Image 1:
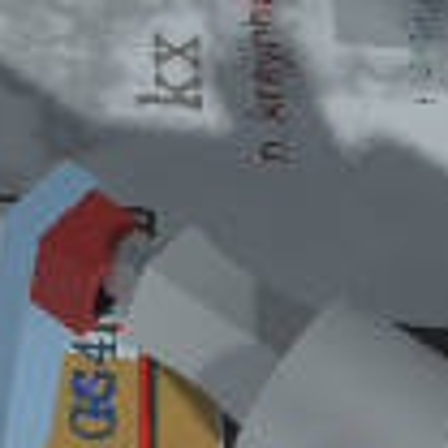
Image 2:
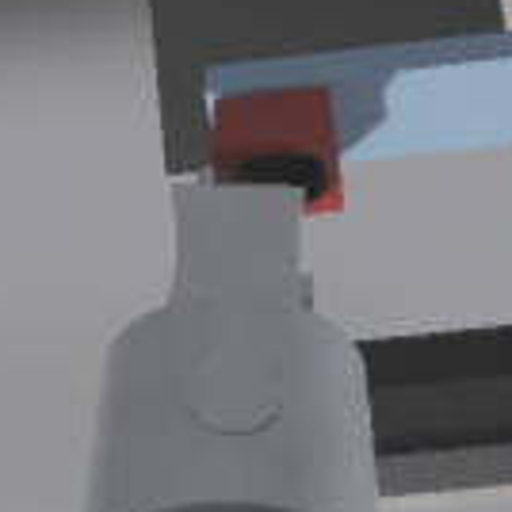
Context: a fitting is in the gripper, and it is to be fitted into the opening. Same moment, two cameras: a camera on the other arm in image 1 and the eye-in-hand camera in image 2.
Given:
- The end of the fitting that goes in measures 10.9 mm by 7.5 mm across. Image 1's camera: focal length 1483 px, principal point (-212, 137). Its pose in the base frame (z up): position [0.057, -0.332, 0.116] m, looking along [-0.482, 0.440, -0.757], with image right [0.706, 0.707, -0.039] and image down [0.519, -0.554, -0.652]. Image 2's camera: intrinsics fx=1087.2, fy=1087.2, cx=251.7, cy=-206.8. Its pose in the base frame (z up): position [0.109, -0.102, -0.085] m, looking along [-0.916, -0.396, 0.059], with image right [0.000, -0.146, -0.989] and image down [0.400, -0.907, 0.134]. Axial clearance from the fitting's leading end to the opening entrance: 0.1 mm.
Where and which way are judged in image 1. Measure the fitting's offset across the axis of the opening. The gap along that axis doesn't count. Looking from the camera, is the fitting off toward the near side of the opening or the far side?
Near side
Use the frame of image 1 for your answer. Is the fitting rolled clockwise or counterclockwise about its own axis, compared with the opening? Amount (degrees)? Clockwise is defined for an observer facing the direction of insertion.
Clockwise, 10°
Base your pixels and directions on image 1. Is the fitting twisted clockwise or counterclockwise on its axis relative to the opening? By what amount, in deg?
Clockwise, 10°
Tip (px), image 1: (120, 259)
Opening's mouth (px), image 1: (113, 282)
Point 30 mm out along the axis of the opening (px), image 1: (283, 400)
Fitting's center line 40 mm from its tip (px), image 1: (357, 422)
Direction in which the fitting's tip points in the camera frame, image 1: [-0.71, -0.52, 0.48]
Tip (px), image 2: (236, 185)
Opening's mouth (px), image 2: (278, 181)
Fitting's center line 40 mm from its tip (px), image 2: (231, 470)
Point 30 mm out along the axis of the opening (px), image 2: (284, 377)
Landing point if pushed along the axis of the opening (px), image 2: (236, 185)
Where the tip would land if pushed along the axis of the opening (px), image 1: (119, 259)
